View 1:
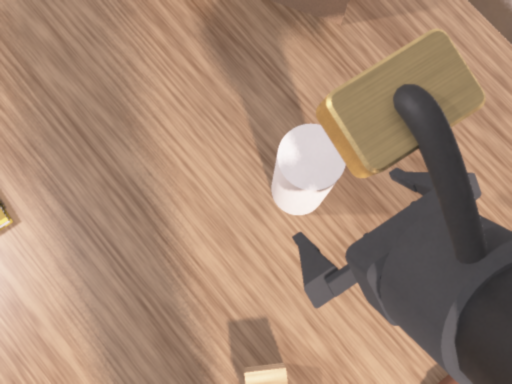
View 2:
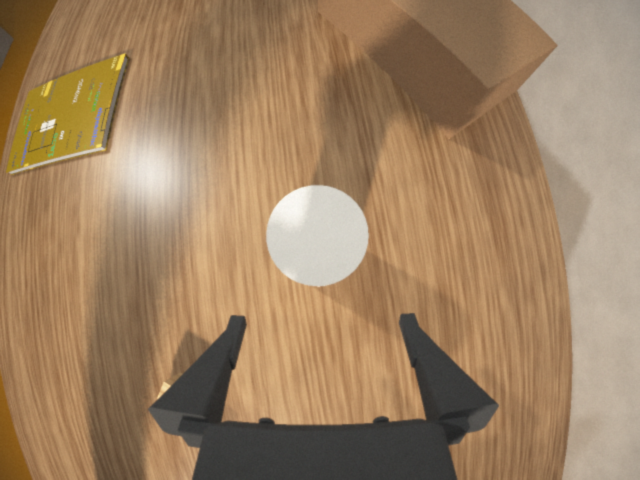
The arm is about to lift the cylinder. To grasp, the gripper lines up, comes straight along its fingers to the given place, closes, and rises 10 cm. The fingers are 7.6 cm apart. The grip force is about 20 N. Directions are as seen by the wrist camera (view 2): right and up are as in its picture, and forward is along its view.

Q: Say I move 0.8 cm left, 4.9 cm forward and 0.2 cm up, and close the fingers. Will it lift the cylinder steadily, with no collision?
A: No
